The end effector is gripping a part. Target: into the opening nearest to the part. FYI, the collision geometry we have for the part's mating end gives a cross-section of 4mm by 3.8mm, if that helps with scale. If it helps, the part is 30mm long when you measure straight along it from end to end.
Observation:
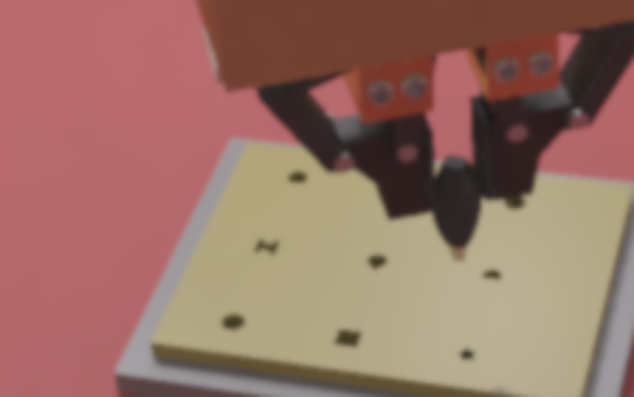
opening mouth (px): (467, 354)
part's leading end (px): (458, 258)
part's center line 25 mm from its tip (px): (455, 176)
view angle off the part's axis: 51 degrees
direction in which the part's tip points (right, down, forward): [0.11, 0.83, 0.54]
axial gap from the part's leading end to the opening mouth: 27 mm
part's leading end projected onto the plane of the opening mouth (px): (462, 341)
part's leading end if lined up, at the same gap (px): (463, 271)
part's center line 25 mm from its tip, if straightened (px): (455, 176)
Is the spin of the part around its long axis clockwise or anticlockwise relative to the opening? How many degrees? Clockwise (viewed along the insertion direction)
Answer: Hard to tell from this view: probably between 43 degrees clockwise and 18 degrees anticlockwise. A closer look or another angle would help.
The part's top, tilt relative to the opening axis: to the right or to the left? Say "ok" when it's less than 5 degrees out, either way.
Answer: ok
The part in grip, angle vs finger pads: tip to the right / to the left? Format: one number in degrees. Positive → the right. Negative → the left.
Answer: 0
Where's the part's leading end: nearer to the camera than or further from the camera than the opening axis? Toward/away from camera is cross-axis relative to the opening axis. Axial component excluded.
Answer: further
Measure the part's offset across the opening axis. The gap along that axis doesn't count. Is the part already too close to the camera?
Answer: No
